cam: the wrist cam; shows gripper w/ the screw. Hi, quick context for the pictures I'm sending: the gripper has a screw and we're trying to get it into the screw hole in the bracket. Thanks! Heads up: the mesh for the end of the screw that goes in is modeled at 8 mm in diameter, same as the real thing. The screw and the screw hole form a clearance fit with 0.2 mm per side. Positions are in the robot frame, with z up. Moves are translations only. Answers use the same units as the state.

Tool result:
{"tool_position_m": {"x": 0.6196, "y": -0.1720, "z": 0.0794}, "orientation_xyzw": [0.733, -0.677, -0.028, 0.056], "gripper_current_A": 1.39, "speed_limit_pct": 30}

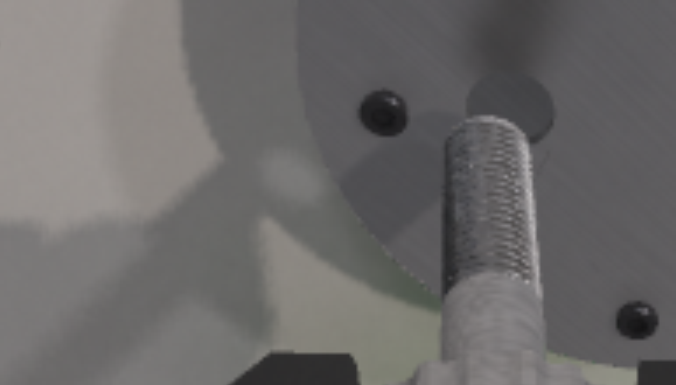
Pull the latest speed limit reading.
30%
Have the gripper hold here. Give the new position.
{"x": 0.6196, "y": -0.1720, "z": 0.0794}
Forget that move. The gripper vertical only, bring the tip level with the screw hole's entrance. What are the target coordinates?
{"x": 0.6196, "y": -0.1720, "z": 0.0708}
